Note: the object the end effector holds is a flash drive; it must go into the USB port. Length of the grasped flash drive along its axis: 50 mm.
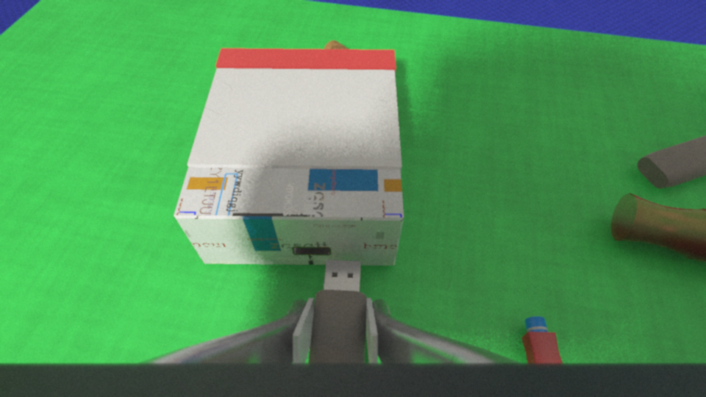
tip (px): (343, 263)
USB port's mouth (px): (311, 250)
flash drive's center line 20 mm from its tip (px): (339, 318)
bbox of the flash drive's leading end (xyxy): [326, 259, 360, 266]
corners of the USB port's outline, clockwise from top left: (293, 247), (328, 247), (329, 254), (295, 254)
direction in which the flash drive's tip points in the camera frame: [0.05, -0.81, 0.58]
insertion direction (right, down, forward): [0.01, -0.82, 0.58]
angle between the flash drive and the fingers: 54.5°
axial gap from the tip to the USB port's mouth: 4.2 mm
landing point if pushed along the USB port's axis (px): (344, 252)
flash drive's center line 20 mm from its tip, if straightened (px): (342, 318)

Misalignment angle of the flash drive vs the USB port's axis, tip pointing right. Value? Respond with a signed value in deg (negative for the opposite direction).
+2.6

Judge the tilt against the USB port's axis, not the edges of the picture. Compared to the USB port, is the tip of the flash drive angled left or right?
Right.

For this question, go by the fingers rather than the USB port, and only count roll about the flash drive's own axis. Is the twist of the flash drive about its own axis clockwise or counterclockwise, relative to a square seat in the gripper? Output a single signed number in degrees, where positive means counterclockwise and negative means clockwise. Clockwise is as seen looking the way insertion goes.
0.0
